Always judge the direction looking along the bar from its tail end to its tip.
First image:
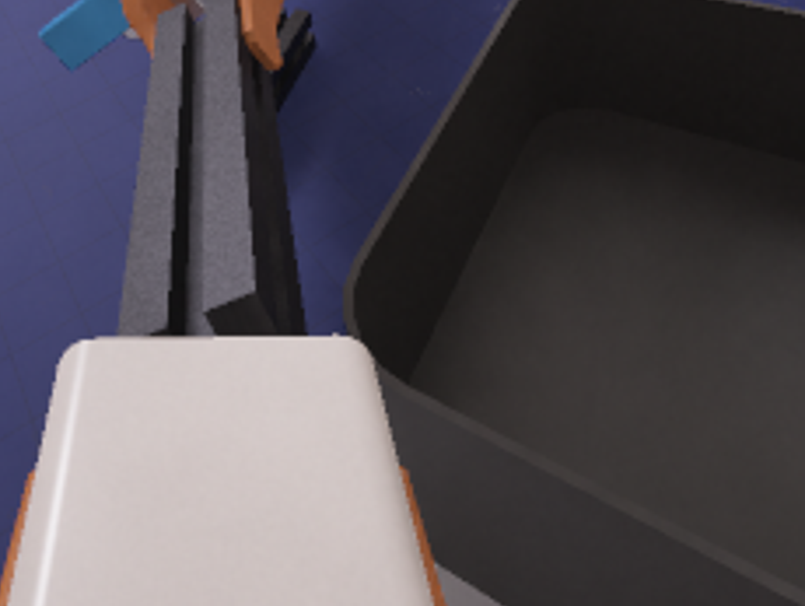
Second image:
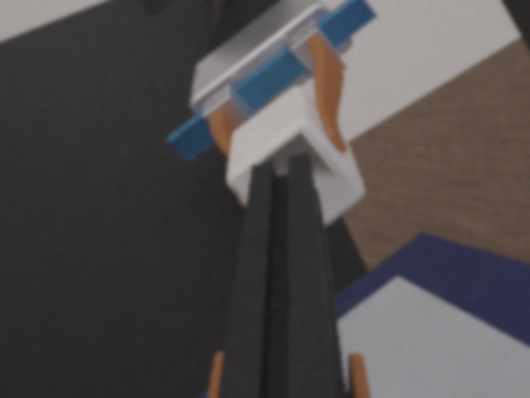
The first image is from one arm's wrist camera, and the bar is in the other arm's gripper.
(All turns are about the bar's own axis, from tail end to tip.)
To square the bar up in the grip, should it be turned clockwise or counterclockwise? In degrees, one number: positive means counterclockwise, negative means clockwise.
-13
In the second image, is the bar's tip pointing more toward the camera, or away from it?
away
